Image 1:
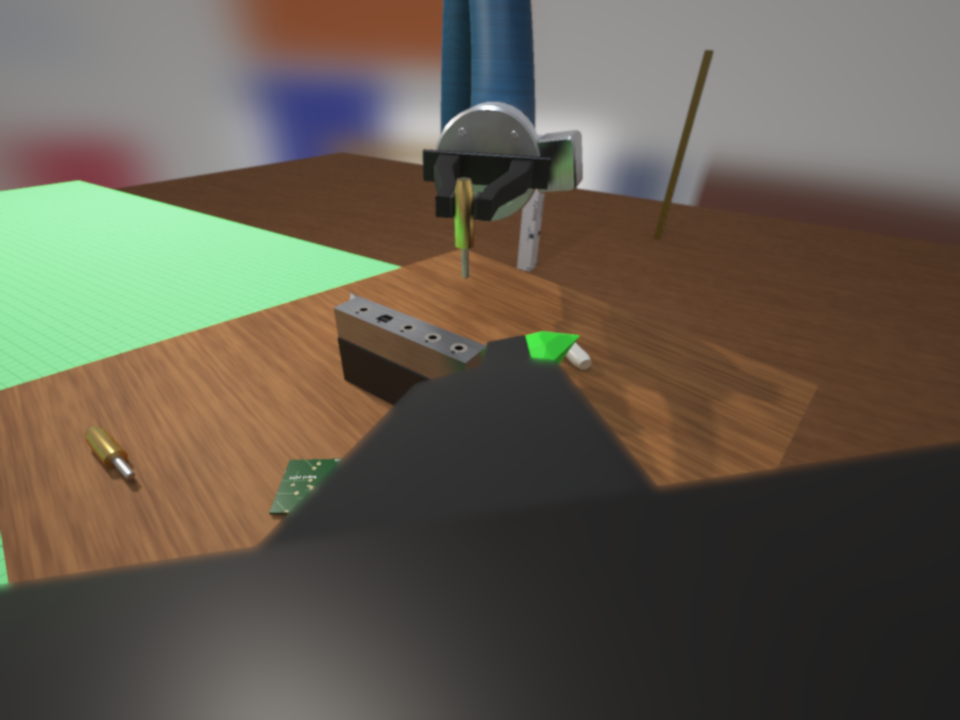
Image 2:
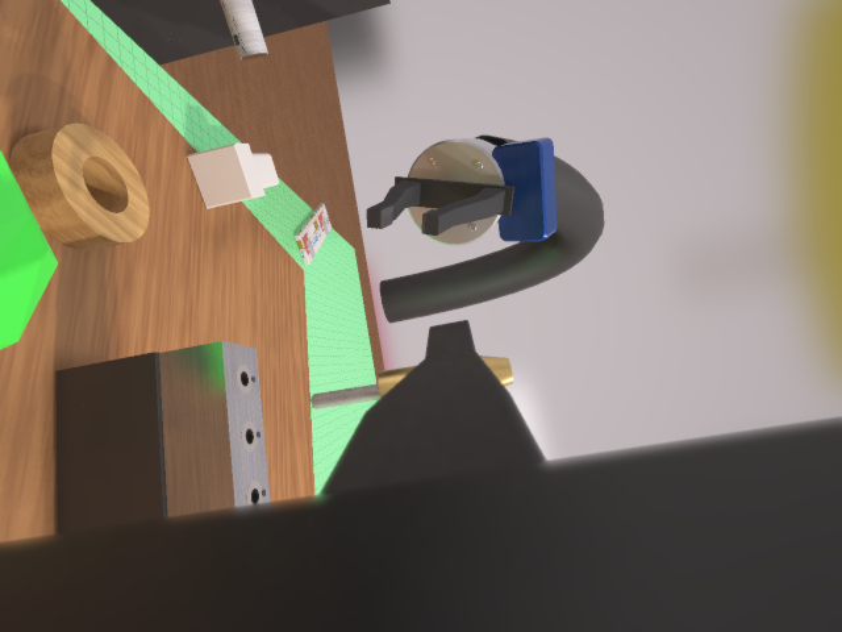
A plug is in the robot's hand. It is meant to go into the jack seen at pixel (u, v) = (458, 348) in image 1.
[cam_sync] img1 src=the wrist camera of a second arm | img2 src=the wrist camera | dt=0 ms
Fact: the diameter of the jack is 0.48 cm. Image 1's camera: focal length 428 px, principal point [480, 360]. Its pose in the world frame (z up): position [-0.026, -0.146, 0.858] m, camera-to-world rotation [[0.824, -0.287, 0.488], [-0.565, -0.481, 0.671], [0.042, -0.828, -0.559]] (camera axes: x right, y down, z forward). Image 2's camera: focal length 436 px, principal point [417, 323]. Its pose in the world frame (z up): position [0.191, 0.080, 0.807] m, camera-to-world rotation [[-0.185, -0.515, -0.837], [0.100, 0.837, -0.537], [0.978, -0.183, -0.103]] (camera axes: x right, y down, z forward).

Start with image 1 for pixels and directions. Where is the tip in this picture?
[465, 277]

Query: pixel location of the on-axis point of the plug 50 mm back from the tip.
[463, 179]

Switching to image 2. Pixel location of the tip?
[312, 402]

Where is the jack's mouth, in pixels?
[244, 378]

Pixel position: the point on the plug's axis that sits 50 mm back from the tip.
[509, 370]

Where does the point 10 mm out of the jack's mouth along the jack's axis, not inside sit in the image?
[274, 373]

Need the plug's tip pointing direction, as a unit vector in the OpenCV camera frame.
[-0.99, 0.16, 0.05]

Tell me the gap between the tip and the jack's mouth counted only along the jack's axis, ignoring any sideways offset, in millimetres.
29.4 mm

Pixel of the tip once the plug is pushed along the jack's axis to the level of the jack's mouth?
[204, 420]

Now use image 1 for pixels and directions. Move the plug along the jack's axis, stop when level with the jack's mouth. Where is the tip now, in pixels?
[464, 325]

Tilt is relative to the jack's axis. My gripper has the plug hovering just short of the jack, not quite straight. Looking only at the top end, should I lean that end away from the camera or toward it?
Away from the camera.

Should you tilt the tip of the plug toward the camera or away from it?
toward

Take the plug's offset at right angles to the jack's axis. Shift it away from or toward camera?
Toward

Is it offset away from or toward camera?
Away
